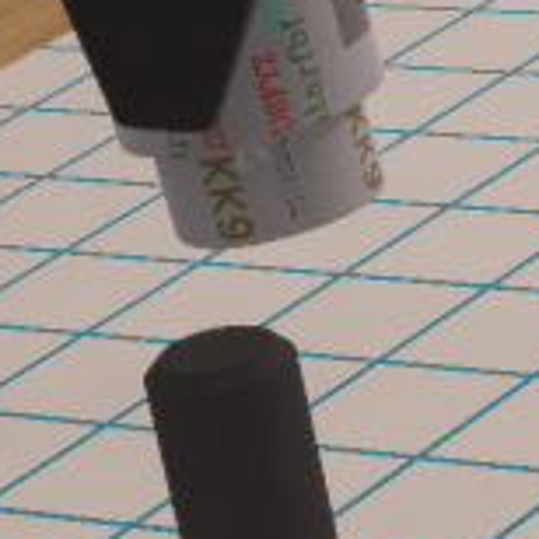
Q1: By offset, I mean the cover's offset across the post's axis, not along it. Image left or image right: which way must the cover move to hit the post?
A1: Image left

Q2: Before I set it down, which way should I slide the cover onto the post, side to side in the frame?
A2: Left

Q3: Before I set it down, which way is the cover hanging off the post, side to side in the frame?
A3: Right

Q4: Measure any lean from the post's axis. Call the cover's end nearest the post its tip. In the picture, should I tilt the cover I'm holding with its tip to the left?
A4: Yes

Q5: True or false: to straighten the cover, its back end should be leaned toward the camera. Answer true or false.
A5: true

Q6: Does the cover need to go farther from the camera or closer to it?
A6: Farther from the camera, by 14 mm.

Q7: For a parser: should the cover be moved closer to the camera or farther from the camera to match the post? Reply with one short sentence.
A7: It should be moved farther from the camera.
